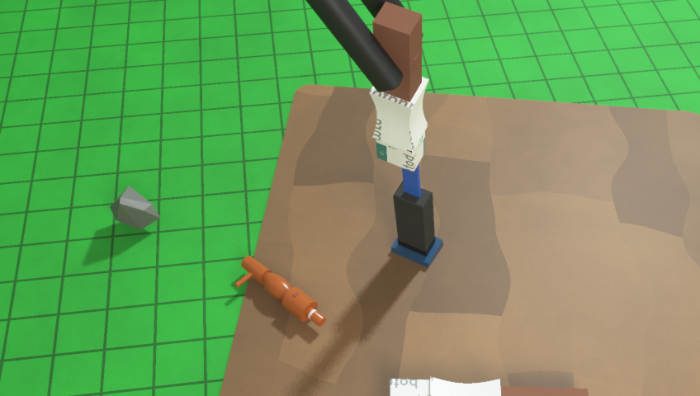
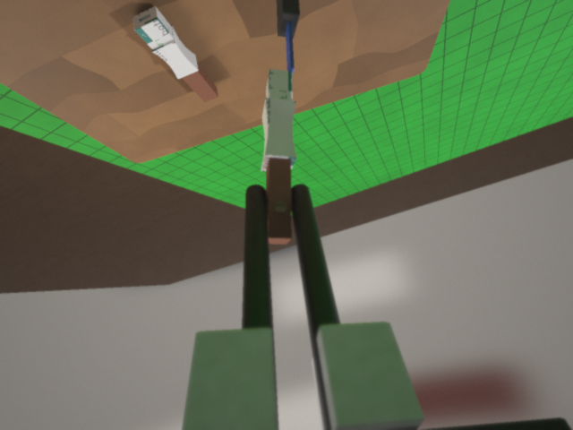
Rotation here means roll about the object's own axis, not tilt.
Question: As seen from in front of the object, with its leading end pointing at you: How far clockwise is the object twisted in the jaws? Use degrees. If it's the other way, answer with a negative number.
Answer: -5
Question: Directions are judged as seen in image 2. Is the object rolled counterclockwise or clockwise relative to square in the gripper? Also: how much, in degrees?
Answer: clockwise, 5°
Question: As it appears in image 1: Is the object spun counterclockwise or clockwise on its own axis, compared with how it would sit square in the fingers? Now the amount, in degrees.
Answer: clockwise, 5°
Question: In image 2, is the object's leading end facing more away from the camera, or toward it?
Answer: away
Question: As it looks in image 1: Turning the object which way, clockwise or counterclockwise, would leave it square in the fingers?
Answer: counterclockwise
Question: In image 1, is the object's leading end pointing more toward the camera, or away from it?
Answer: away
